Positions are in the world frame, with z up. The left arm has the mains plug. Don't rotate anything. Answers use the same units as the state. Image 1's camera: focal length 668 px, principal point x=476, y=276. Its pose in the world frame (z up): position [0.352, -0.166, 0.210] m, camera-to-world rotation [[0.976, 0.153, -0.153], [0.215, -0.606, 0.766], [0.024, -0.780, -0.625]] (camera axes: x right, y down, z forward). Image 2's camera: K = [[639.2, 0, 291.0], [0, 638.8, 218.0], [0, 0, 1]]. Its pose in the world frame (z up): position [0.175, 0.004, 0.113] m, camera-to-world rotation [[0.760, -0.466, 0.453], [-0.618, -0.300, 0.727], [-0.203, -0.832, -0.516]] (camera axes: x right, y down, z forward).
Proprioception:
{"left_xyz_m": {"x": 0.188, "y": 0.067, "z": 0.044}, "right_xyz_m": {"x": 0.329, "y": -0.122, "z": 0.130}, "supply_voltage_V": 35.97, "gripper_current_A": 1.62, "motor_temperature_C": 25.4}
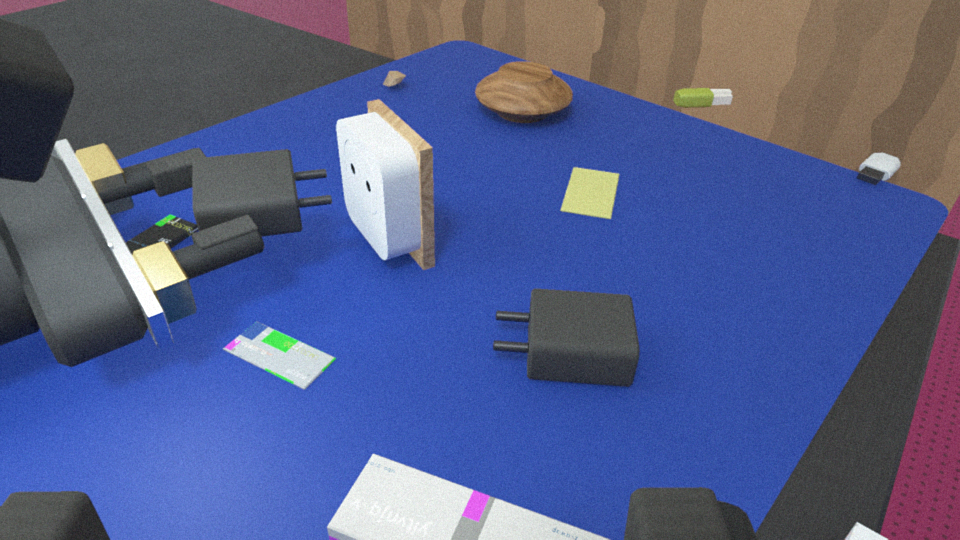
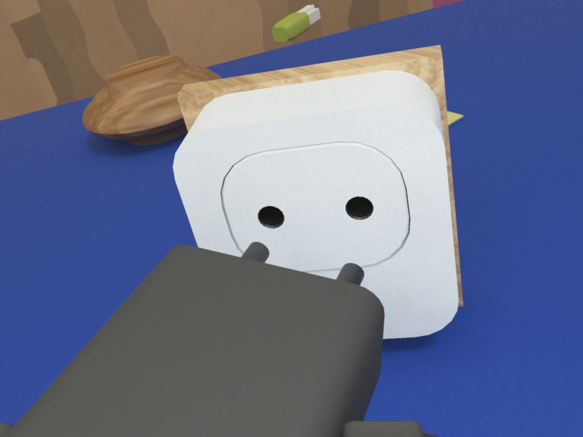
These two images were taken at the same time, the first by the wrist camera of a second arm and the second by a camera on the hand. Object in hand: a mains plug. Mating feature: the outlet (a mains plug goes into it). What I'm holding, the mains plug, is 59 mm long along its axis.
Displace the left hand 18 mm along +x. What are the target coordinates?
{"x": 0.206, "y": 0.067, "z": 0.044}
